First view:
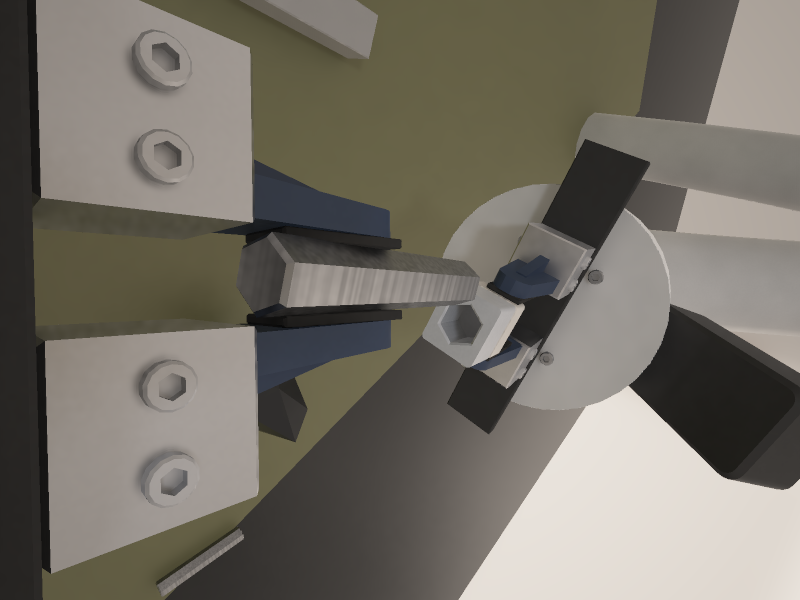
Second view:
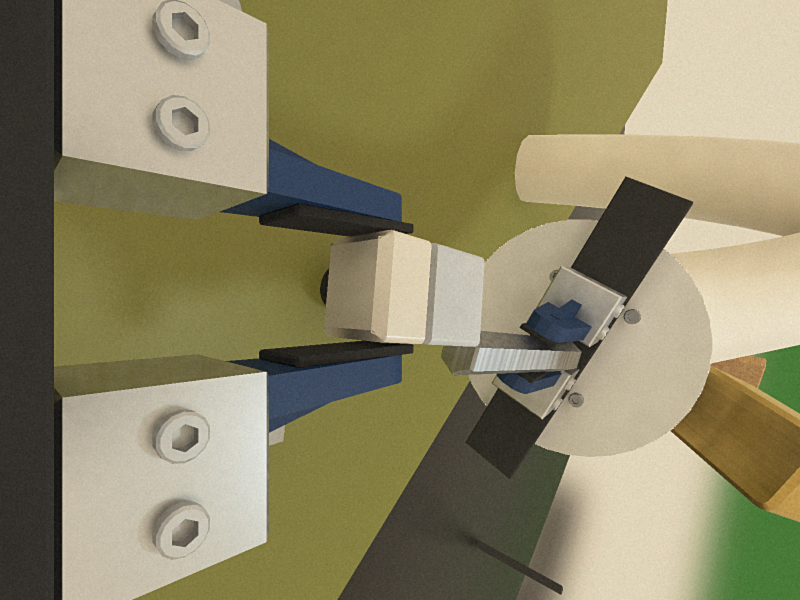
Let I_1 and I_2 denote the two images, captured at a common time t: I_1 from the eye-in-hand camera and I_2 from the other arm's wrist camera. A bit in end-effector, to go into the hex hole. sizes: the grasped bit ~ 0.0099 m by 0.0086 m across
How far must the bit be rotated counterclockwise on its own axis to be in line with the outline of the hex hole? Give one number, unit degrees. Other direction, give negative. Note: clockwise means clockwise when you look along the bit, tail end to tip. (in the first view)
-14.2

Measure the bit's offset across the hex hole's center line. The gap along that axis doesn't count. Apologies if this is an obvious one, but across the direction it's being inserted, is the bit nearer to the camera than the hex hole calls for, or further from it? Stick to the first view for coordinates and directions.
nearer

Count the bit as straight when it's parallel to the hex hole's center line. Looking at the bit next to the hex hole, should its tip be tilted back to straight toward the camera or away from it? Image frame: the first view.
Its tip should be tilted back away from the camera.

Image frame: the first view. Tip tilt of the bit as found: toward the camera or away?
As found, the tip is tilted 1.8° toward the camera.

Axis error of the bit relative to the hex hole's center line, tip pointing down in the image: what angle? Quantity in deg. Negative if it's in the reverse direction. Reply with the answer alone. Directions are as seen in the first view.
1.3
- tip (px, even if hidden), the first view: [460, 283]
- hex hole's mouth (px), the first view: [459, 324]
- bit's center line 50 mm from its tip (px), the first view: [292, 276]
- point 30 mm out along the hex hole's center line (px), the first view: [395, 338]
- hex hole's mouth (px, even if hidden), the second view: [449, 301]
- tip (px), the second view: [457, 352]
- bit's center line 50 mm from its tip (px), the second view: [559, 355]
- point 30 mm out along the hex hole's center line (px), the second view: [528, 314]
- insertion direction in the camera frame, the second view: [-0.71, -0.10, -0.70]
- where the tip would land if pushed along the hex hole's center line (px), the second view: [437, 351]
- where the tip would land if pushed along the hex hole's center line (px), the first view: [470, 283]
